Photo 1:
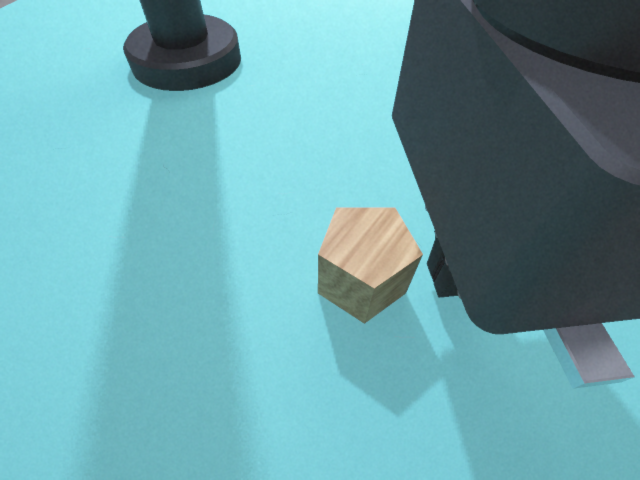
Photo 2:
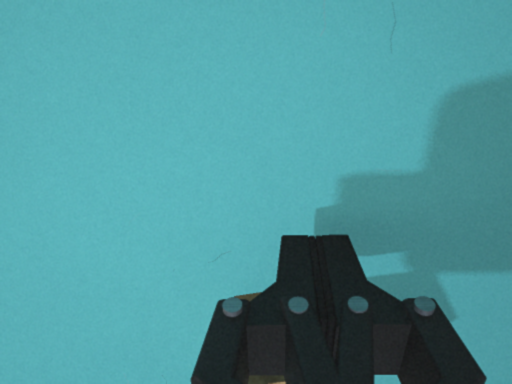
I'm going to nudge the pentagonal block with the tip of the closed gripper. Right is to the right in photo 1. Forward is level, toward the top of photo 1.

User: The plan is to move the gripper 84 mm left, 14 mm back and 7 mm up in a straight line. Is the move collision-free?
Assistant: No.
